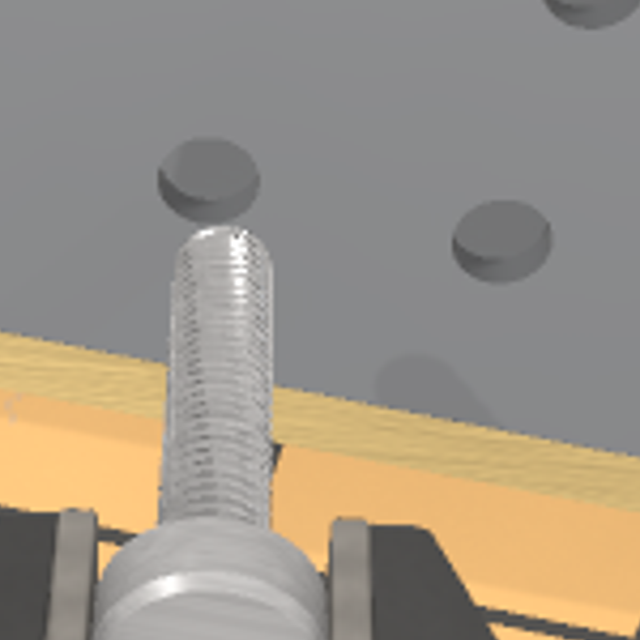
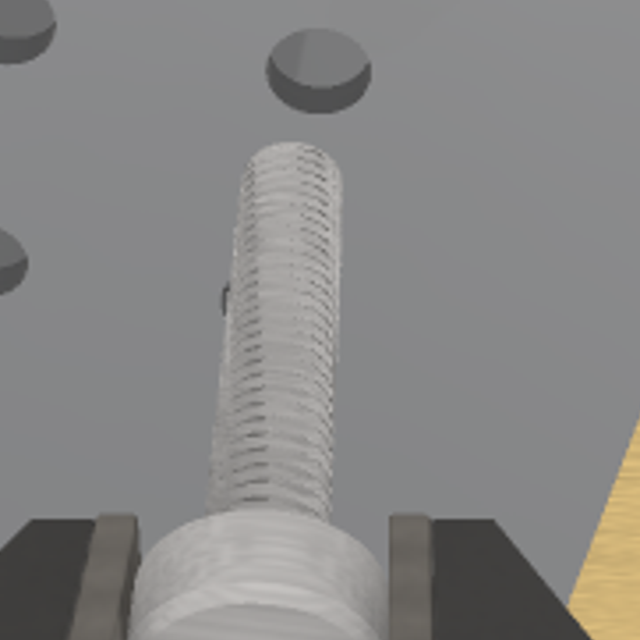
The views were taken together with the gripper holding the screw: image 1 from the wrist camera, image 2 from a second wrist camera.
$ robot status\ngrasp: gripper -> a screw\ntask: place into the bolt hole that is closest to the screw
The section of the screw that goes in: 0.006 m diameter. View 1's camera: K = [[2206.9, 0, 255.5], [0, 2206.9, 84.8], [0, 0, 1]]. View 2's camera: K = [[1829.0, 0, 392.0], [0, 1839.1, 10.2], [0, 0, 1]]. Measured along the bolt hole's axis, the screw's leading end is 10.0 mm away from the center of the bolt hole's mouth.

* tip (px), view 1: [223, 264]
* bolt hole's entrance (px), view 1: [208, 181]
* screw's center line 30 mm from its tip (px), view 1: [210, 615]
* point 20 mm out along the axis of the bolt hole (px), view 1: [198, 370]
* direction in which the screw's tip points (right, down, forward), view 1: [0.01, -0.50, 0.87]
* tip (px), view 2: [292, 179]
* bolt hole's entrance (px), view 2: [318, 72]
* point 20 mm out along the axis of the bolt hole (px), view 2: [305, 291]
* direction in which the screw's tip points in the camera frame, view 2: [0.00, -0.56, 0.83]
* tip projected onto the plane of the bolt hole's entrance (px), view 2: [299, 77]
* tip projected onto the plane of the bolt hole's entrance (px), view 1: [227, 176]
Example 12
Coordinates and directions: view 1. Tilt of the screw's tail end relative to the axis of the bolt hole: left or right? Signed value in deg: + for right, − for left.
0
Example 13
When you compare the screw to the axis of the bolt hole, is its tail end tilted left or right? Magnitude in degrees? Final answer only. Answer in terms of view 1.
0°
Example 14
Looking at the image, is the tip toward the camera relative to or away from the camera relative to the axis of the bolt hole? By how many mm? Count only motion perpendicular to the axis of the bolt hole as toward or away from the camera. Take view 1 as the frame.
toward, 0.5 mm
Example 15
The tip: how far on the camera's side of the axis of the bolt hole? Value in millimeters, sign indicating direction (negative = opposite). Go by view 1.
0.5
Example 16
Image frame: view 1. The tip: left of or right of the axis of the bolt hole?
right
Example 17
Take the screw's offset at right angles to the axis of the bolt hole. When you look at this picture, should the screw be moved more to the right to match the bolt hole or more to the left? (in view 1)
left
